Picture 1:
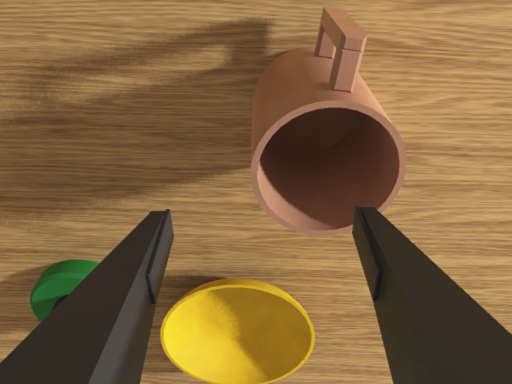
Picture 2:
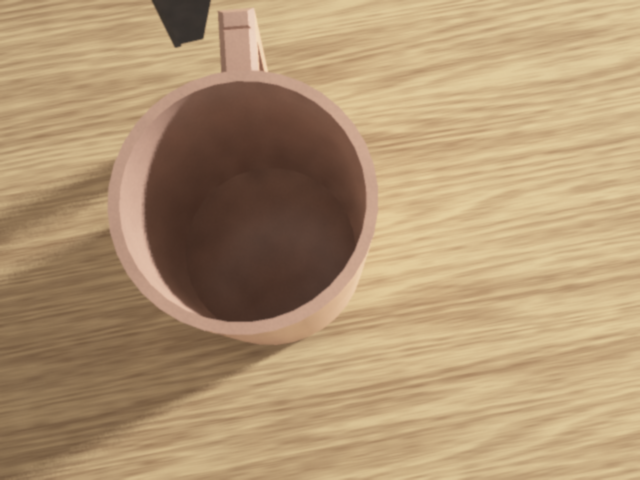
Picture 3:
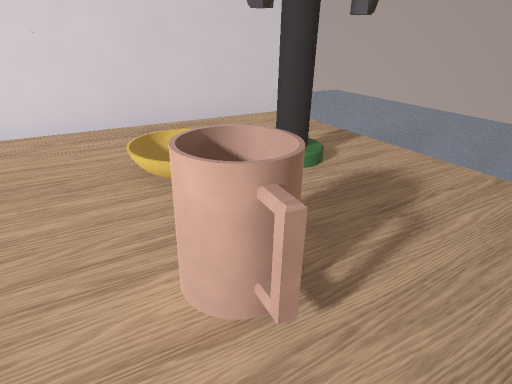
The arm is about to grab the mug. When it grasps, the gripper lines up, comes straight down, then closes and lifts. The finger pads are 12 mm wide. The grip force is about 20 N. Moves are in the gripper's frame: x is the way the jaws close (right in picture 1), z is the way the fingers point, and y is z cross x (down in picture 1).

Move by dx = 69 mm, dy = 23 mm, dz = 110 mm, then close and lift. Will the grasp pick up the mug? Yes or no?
Yes

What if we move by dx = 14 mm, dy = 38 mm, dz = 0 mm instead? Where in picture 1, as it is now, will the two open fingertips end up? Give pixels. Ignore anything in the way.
(218, 298) and (378, 296)

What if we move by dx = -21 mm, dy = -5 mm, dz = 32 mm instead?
(133, 167) and (289, 164)
